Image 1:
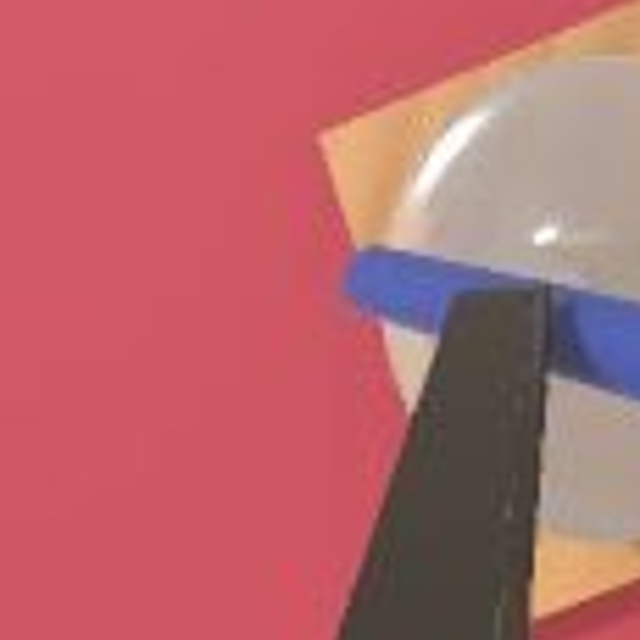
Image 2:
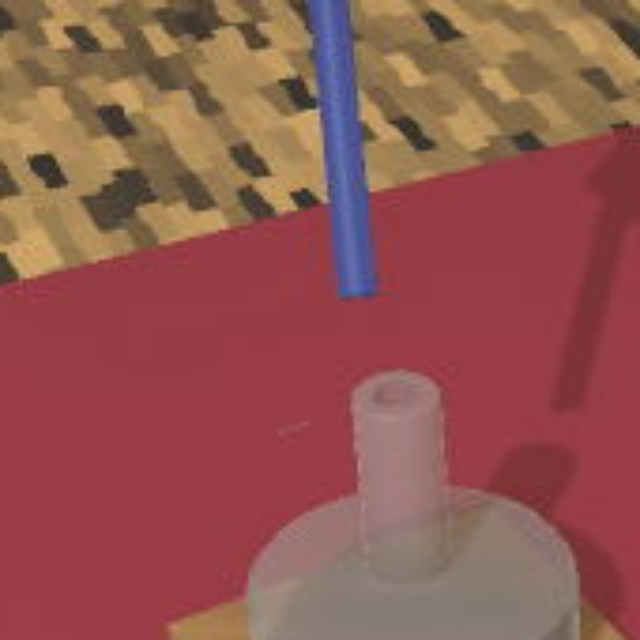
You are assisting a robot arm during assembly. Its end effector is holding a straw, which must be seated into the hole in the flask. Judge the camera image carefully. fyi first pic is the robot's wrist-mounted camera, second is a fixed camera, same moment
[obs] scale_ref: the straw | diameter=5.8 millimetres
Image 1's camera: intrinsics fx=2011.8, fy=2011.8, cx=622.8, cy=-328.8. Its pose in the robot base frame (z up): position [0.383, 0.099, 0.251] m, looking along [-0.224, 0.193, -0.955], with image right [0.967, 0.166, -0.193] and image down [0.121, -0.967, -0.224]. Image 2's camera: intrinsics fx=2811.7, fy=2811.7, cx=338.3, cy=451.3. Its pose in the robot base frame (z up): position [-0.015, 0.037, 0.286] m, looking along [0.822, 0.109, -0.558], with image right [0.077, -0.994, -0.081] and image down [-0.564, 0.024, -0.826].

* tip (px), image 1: (375, 280)
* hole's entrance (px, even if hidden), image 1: (530, 318)
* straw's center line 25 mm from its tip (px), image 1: (479, 308)
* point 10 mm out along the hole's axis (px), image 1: (503, 327)
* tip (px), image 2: (358, 296)
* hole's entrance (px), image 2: (395, 393)
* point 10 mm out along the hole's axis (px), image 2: (391, 337)
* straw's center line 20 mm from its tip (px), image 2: (344, 158)
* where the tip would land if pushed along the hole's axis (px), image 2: (369, 427)
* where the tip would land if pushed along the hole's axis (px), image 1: (448, 265)
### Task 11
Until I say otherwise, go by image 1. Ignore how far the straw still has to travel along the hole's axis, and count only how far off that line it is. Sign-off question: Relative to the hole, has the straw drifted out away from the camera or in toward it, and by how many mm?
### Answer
Out away from the camera, 7 mm
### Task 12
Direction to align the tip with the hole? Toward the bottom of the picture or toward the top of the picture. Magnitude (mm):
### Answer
7 mm down
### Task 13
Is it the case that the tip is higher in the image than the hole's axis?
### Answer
yes
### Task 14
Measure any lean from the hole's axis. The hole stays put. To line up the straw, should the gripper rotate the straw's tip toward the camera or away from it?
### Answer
Rotate the tip 35° toward the camera.
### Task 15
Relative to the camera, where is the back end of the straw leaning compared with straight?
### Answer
Toward the camera
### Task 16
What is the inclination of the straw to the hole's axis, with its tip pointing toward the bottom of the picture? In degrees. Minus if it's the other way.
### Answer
-10
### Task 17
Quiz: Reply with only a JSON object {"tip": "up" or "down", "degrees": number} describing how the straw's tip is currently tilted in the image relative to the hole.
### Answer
{"tip": "up", "degrees": 10}
